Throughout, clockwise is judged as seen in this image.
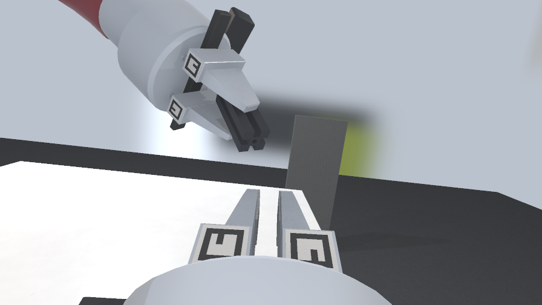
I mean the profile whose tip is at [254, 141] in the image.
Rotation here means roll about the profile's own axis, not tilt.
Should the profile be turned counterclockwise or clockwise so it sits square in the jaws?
Clockwise
